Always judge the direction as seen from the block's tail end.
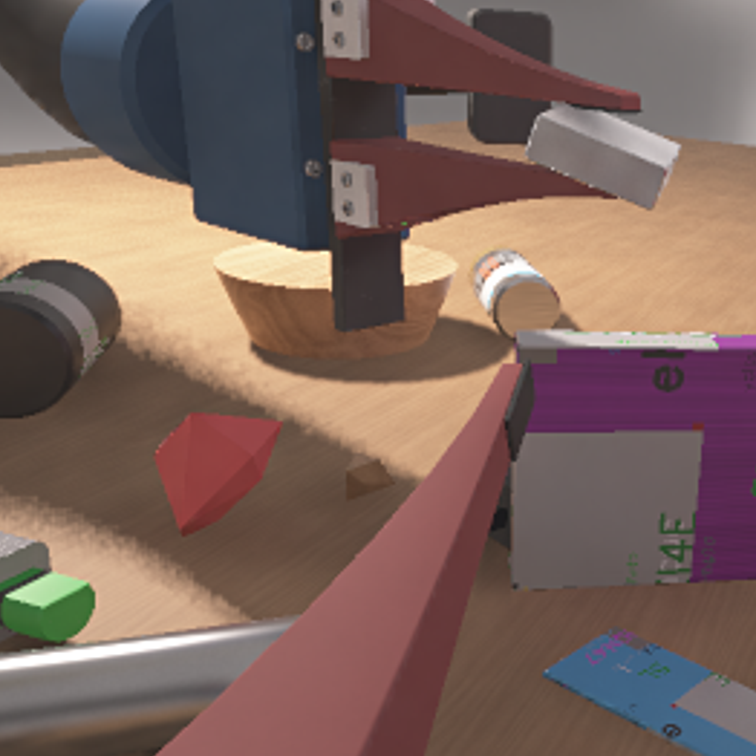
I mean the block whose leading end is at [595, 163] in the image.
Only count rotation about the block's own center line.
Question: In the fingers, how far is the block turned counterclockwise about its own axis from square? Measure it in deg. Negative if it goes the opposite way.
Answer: 19
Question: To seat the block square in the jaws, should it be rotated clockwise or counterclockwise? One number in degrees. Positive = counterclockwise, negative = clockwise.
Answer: -19
